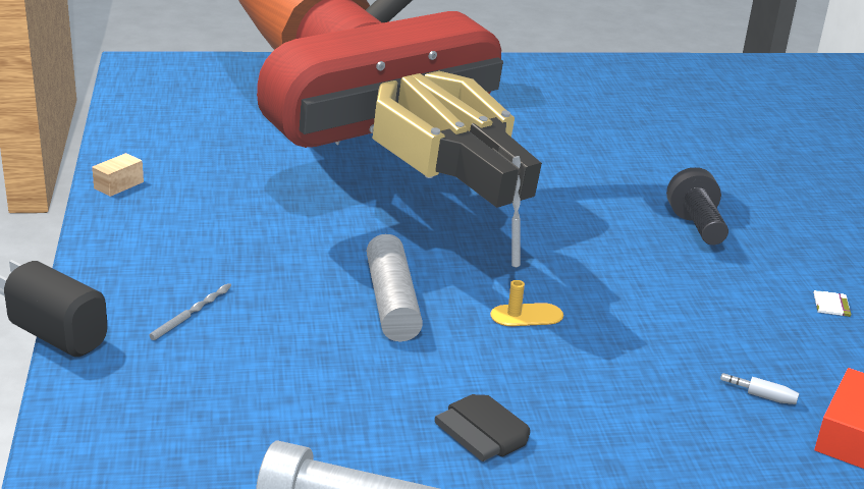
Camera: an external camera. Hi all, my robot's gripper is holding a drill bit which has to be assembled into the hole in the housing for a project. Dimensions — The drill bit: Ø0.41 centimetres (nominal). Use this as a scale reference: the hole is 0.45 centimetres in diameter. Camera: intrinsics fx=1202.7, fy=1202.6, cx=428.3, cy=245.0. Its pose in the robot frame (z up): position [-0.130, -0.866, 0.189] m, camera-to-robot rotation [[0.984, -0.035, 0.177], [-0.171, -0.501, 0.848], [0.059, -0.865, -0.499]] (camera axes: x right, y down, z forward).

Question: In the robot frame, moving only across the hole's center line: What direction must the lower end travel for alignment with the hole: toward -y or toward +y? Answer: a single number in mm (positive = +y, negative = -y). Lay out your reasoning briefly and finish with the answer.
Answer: Move to the right ≈ 1.9 mm, along [0.96, -0.29, 0.00]
Move further from the camera ≈ -3.3 mm, along [0.29, 0.96, 0.00]
y: 1.9 × -0.29 + -3.3 × 0.96 = -3.7 mm
Answer: -3.7
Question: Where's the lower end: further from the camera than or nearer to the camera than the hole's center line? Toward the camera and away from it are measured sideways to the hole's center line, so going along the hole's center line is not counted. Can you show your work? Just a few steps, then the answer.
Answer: Lower end at (515, 265), hole at (517, 283)
Gap along the axis ≈ 8.3 mm
Pushed straight in, it lands at (514, 279)
Its miss has a component of 3.4 px further from the camera
Scale that way ≈ 1.02 px/mm
Offset = 3.4 / 1.02 = 3.3 mm
Answer: further
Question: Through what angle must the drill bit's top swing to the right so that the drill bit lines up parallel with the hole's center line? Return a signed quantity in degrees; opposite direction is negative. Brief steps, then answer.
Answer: Lower end at (515, 265)
50 mm back along its center line: (516, 173)
If it were straight, that would be at (525, 178)
The difference has a component of 10.1 px to the left
At about 2.05 px/mm, that's 10.1 / 2.05 = 4.9 mm
Its top leans asin(4.9 / 50) = 6° that way, so its lower end points to the right
Answer: 6
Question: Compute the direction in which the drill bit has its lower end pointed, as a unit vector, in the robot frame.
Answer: [0.06, -0.13, -0.99]
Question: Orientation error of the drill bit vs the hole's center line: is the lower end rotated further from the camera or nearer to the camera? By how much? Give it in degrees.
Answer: nearer, 6 degrees
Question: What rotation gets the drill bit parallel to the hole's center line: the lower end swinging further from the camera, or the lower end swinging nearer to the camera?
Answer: further
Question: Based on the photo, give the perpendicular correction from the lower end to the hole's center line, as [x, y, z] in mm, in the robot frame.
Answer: [0.8, -3.7, 0.0]
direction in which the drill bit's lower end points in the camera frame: [0.03, 0.92, 0.40]
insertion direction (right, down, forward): [-0.06, 0.86, 0.50]
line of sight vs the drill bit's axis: 66 degrees
